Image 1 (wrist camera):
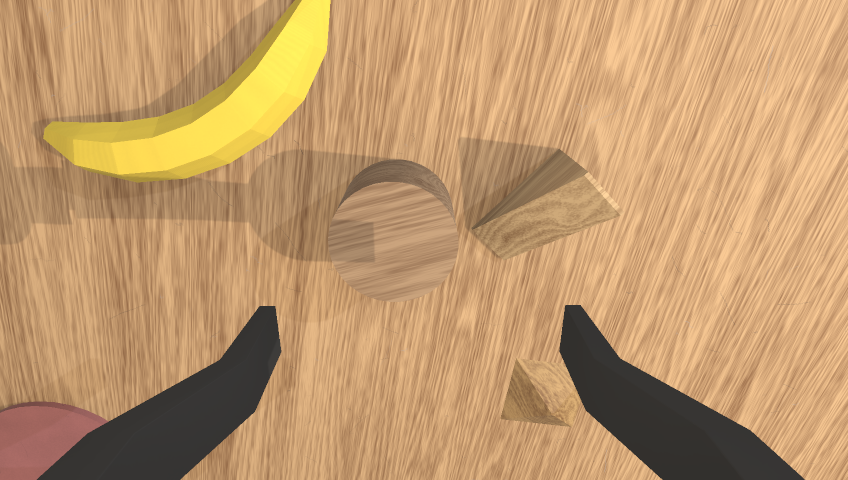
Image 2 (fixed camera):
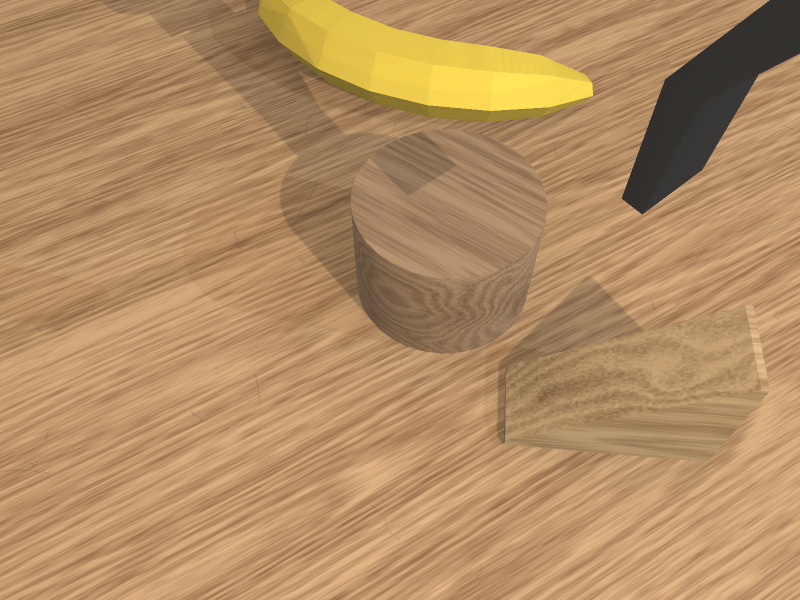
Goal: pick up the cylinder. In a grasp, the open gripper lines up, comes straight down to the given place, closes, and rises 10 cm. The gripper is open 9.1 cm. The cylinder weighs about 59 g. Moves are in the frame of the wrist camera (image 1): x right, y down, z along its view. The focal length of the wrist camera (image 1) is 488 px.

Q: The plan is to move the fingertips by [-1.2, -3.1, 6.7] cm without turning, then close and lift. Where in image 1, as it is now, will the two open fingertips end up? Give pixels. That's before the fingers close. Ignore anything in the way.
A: [295, 234] and [494, 234]

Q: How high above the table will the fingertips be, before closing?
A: 2.6 cm

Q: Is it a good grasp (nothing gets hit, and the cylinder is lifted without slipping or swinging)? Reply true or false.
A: true
